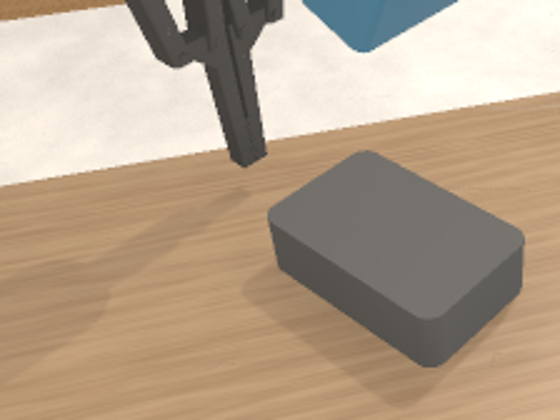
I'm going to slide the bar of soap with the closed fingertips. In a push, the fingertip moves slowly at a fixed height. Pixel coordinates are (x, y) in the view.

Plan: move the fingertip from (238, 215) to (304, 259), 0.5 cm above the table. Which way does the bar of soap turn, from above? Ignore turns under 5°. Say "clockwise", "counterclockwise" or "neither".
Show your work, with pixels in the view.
In the view, it goes mostly right.
The center of mass is at (395, 249). Projected to the push's height, it's at (396, 264).
The push's line passes below the center of mass.
Pushing right, below the center of mass, turns it counterclockwise.
Answer: counterclockwise
